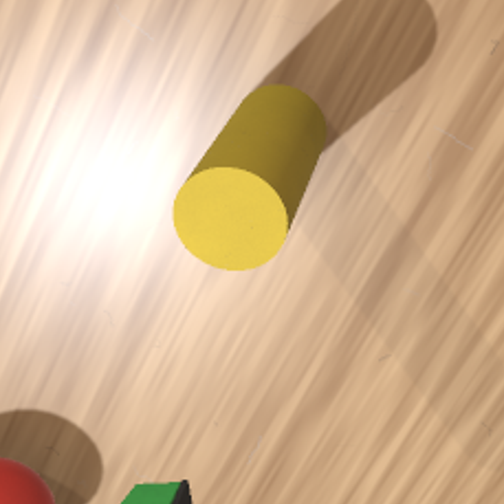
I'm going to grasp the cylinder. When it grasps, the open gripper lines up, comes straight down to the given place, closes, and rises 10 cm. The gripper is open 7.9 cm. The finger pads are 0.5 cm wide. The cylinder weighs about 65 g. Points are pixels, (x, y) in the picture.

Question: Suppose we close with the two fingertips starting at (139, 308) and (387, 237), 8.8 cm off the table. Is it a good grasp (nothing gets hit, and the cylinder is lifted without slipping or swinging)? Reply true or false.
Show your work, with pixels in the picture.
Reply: Way in: clear.
Between the pads: nothing. They close 0.8 cm short of it.
Answer: false
